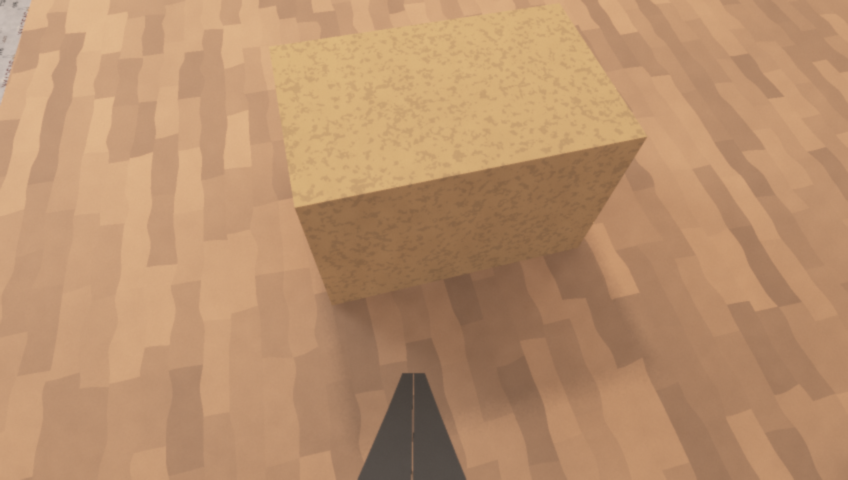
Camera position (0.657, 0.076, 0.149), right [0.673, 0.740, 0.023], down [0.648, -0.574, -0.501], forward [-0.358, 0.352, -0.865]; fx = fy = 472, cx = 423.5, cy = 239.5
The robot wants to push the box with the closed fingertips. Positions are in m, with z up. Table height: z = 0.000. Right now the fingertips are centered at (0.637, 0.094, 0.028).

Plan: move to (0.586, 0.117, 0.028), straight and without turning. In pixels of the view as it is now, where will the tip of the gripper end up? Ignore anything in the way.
(358, 210)

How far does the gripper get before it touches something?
About 0.037 m
